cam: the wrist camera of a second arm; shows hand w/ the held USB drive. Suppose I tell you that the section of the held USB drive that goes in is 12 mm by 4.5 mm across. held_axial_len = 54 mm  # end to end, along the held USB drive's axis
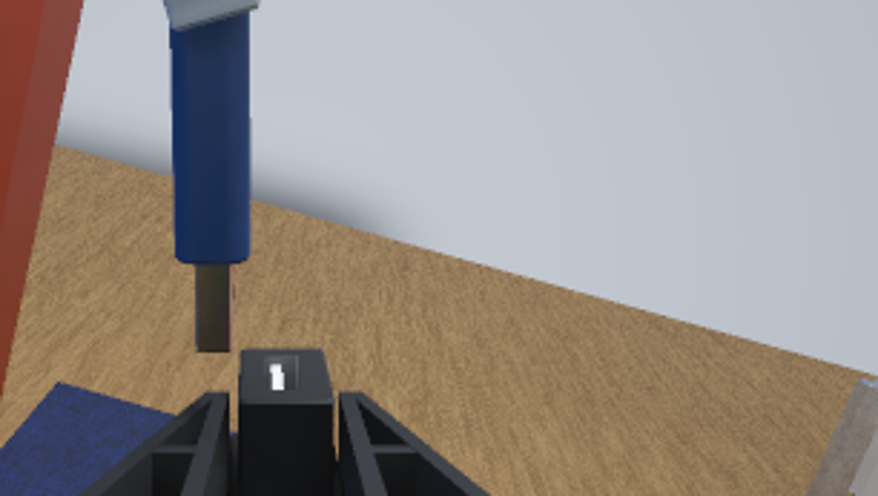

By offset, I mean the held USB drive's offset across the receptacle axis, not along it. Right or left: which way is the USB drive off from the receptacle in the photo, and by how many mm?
Left, 8.9 mm
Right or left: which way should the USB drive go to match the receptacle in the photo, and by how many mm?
Right, 8.9 mm
